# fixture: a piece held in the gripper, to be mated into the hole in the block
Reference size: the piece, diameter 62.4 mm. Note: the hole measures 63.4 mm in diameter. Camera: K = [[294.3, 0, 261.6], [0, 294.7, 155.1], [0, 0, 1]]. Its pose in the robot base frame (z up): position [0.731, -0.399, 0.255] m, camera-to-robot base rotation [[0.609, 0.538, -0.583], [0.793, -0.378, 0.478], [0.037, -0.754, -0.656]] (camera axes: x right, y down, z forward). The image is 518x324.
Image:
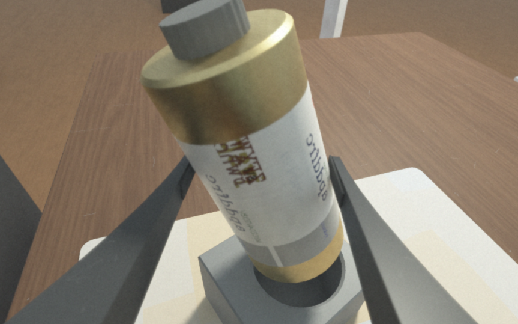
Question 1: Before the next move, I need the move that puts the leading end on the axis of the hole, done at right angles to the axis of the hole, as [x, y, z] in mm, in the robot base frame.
[3.1, 3.4, 0.0]
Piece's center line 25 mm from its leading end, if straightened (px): (299, 213)
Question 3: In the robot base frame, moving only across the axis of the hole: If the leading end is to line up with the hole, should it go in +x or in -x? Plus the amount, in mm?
3.1 mm +x
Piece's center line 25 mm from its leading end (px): (284, 213)
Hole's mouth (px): (297, 259)
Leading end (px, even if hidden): (294, 237)
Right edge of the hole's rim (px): (342, 271)
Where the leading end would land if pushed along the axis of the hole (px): (290, 258)
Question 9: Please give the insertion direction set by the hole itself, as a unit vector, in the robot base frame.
[0.00, 0.00, -1.00]
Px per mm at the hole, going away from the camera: 1.3
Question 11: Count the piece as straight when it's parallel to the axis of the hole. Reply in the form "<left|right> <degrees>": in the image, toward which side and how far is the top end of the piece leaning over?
left 20
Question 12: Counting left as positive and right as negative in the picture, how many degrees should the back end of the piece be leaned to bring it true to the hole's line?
-20°
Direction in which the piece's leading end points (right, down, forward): [0.31, 0.74, 0.60]
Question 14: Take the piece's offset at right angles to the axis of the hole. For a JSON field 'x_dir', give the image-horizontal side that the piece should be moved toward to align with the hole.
right
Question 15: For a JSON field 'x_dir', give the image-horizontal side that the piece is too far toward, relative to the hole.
left
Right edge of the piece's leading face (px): (340, 240)
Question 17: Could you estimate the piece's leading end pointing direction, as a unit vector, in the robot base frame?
[0.24, 0.25, -0.94]
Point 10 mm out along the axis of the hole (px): (298, 251)
